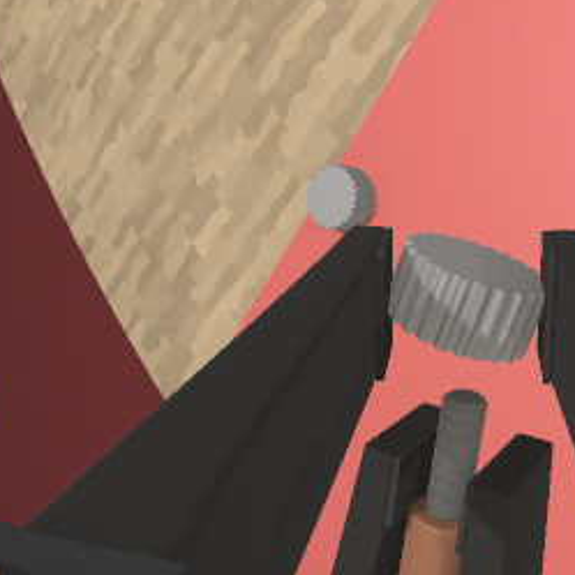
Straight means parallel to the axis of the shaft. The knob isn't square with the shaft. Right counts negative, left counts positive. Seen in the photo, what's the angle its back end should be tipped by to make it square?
12°

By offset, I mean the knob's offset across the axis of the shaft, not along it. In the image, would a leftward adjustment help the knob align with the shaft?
No

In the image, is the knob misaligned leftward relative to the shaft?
Yes

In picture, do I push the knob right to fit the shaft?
Yes

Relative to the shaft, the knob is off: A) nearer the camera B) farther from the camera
B

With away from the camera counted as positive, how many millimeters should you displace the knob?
-5.8 mm

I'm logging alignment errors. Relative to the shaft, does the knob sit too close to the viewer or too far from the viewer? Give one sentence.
It sits too far from the viewer.
